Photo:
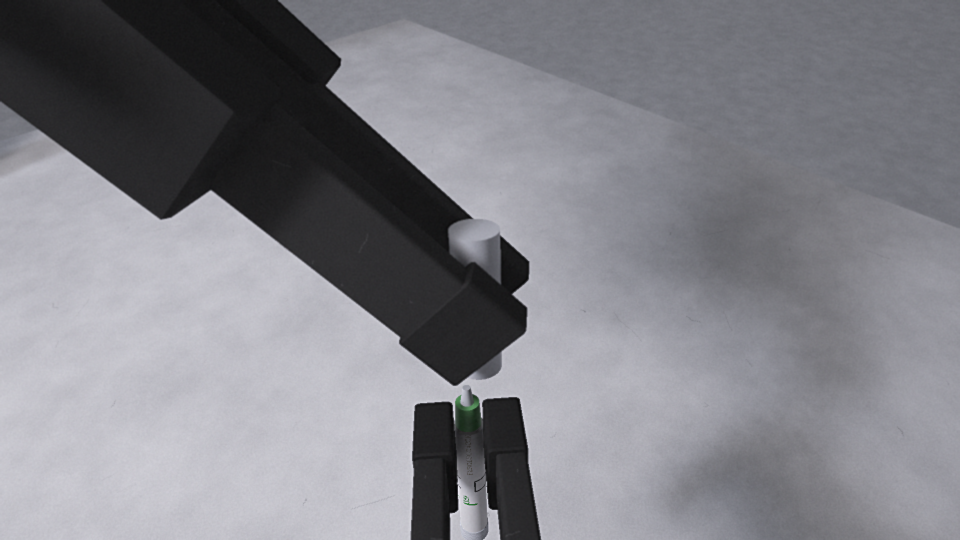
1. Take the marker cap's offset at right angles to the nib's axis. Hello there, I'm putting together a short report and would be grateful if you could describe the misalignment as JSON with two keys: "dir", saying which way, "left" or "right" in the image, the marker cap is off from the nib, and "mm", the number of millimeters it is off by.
{"dir": "right", "mm": 3.7}
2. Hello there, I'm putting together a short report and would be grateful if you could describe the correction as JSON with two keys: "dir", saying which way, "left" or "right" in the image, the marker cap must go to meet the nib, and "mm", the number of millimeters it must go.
{"dir": "left", "mm": 3.7}
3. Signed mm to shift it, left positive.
3.7 mm
